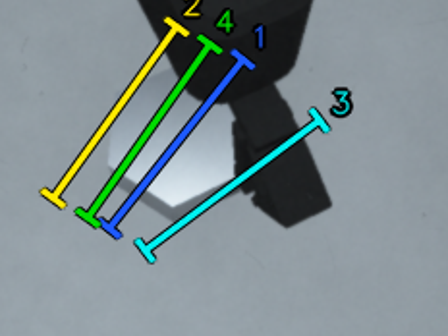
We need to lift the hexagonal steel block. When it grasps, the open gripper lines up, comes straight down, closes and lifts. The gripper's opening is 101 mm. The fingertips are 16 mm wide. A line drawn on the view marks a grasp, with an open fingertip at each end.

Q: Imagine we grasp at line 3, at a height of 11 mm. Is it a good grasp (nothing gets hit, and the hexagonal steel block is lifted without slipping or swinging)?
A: No
